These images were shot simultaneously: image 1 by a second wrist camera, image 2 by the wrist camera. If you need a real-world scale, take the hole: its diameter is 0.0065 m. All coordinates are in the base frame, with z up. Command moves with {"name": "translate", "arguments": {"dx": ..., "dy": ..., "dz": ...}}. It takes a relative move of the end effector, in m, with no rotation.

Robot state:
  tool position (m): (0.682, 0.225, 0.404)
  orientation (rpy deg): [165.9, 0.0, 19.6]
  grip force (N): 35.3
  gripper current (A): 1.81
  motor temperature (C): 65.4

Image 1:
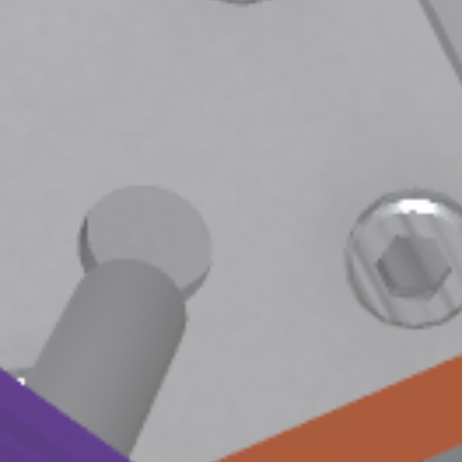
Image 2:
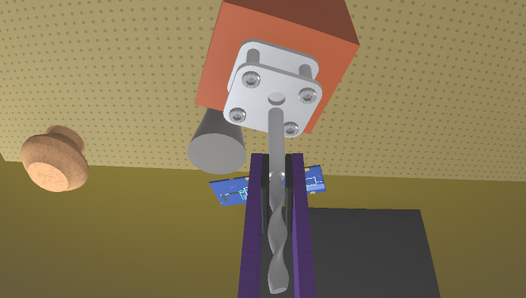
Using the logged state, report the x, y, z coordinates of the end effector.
(0.682, 0.225, 0.404)
